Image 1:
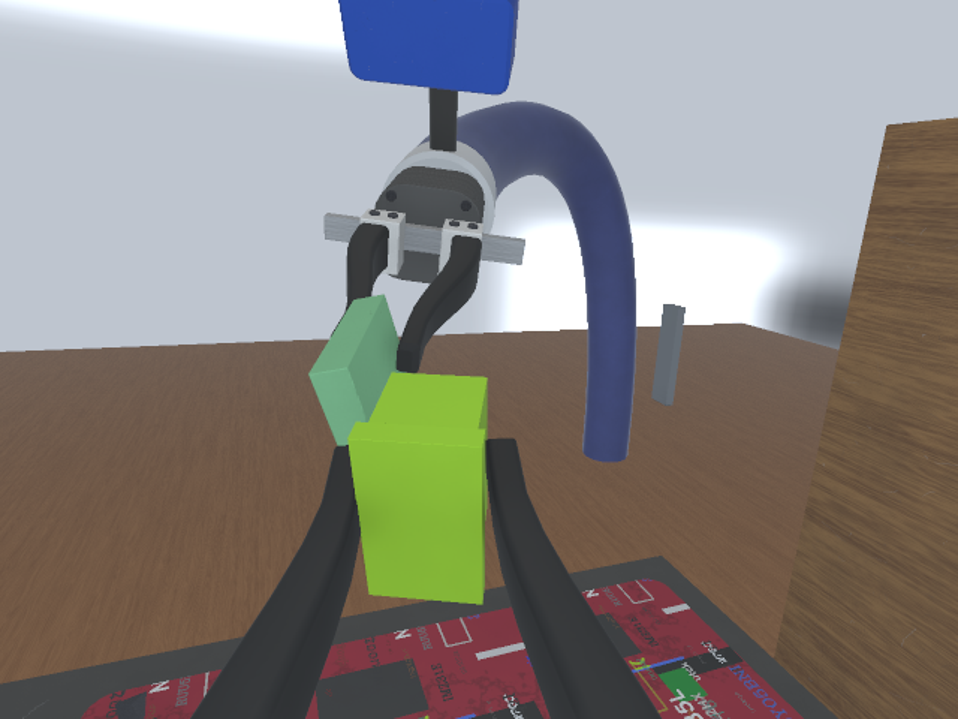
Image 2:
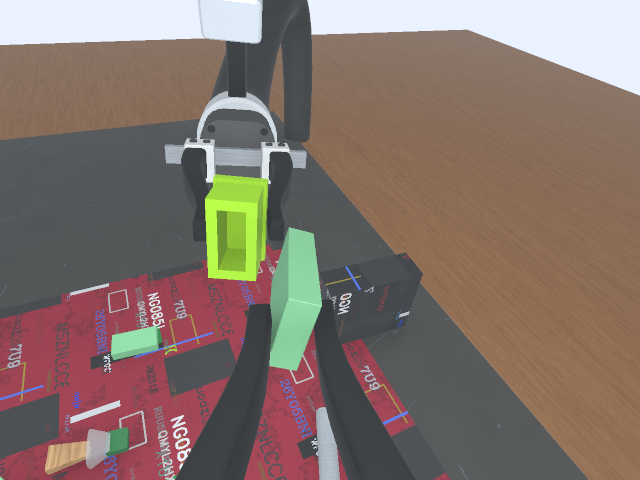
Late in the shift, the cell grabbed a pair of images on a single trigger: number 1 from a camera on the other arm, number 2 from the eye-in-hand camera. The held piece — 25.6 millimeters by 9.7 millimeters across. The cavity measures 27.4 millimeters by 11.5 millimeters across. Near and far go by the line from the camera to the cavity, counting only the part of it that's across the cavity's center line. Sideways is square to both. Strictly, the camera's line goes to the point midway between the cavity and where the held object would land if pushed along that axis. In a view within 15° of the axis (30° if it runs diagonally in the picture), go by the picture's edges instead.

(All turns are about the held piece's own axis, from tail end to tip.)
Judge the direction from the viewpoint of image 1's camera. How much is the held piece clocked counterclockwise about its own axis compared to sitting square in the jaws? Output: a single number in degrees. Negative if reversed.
19

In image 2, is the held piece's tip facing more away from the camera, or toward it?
Away

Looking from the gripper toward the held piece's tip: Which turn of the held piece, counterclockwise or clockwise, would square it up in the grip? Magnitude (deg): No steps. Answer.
Counterclockwise, 19°

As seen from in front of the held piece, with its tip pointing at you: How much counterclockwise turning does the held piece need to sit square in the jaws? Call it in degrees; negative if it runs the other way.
-19

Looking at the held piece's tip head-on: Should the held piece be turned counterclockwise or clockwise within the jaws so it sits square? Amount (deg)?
Clockwise, 19°
